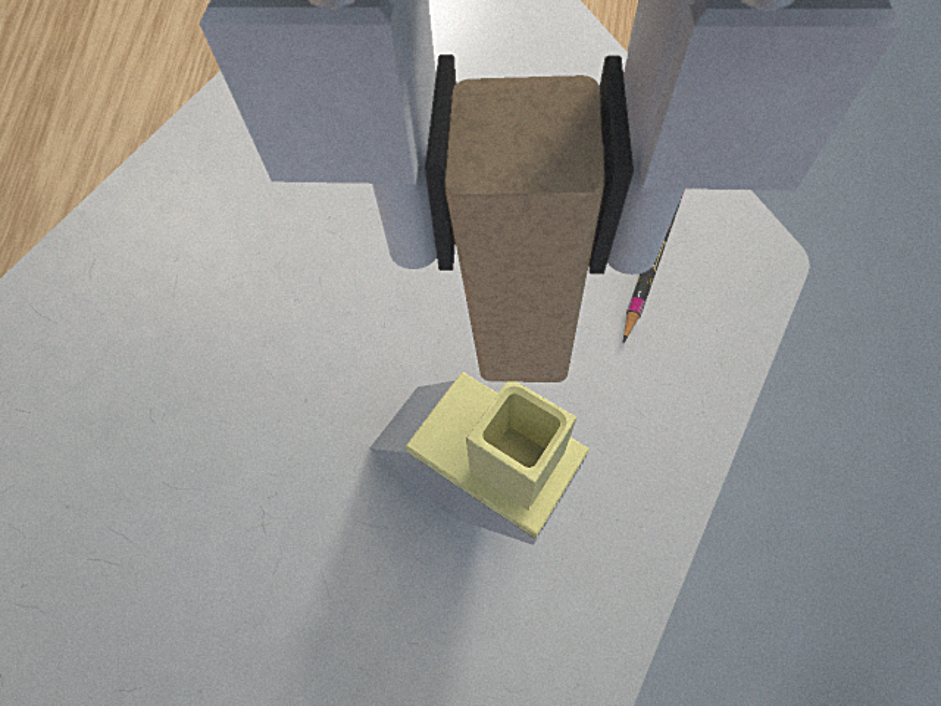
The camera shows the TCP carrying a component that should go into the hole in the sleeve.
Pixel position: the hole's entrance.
(521, 427)

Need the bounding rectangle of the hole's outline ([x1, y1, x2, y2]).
[479, 388, 564, 469]

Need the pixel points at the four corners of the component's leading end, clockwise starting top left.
(482, 303), (566, 304), (568, 383), (479, 381)

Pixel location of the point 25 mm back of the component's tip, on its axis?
(524, 289)

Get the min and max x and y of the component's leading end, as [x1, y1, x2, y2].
[479, 303, 568, 383]

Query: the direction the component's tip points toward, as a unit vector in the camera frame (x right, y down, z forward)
[0.08, 0.40, 0.91]

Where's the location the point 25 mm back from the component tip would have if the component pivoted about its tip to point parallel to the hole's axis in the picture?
(530, 281)

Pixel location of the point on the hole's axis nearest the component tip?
(534, 323)

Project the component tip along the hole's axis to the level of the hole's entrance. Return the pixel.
(514, 441)

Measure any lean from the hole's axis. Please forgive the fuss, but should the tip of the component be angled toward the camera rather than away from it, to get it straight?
Yes

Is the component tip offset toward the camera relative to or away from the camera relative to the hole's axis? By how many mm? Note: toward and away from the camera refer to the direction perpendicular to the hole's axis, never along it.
5 mm toward

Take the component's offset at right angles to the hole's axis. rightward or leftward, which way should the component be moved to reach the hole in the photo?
rightward

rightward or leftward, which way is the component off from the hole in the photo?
leftward

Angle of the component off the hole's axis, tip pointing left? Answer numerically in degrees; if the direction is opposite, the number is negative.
-2

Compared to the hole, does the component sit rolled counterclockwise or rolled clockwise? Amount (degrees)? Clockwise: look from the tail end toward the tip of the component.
31° counterclockwise

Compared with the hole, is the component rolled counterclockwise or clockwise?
Counterclockwise
